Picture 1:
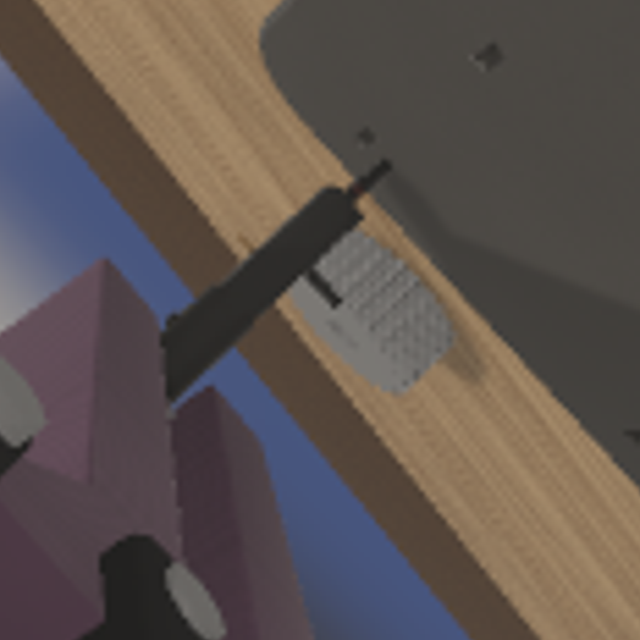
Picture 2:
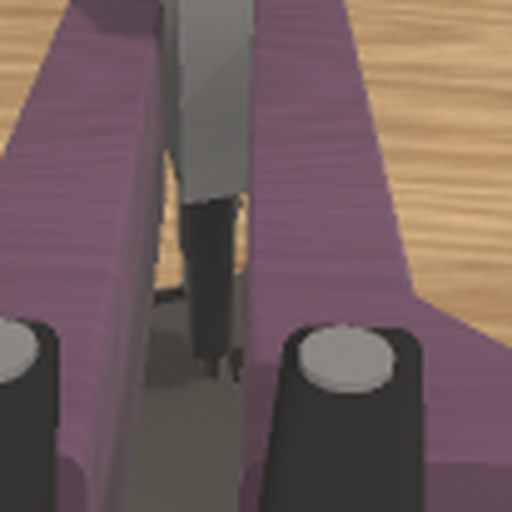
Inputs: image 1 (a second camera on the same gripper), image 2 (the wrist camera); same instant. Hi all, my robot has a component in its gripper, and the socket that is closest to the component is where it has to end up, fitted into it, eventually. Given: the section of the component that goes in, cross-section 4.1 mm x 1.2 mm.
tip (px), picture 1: (383, 164)
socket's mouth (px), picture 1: (365, 138)
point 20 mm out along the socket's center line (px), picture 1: (200, 291)
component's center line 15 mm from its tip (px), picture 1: (261, 278)
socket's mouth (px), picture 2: (238, 366)
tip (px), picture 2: (207, 363)
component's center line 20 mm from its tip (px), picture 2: (207, 228)
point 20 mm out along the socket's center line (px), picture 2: (239, 231)
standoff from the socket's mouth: 0.1 mm
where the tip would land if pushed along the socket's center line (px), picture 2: (207, 364)
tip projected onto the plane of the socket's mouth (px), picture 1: (384, 164)

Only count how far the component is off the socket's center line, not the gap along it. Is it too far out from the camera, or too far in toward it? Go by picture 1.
Too far out from the camera, 1.1 mm.

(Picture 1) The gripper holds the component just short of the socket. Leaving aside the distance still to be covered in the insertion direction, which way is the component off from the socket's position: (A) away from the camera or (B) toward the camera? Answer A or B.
A

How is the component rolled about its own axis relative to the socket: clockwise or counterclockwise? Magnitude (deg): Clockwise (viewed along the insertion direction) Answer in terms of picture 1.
Hard to tell from this view: somewhere between 20° clockwise and 11° counterclockwise. A closer look or another angle would help.

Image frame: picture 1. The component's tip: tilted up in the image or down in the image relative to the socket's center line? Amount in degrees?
0°

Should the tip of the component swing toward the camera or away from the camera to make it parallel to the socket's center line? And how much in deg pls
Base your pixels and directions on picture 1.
0°

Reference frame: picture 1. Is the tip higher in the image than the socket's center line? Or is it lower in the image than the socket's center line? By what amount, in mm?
lower, 2.7 mm

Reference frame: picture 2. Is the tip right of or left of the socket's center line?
left

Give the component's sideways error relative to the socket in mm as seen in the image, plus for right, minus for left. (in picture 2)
-2.9 mm
